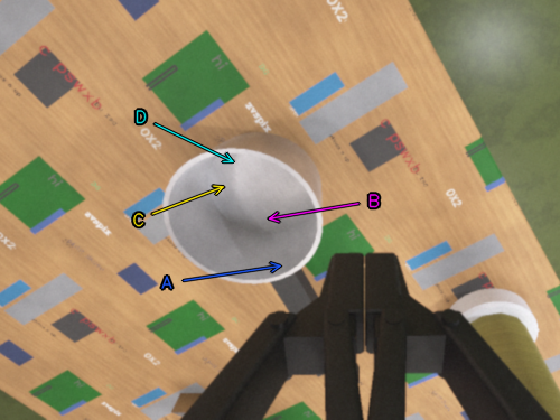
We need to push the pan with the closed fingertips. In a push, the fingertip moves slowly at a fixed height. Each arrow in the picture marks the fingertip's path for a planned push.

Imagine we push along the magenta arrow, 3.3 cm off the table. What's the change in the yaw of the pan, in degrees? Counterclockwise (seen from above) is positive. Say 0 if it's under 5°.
0

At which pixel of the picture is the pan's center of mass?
(264, 211)

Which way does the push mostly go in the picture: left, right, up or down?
left

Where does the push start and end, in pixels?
From (358, 203) to (269, 218)
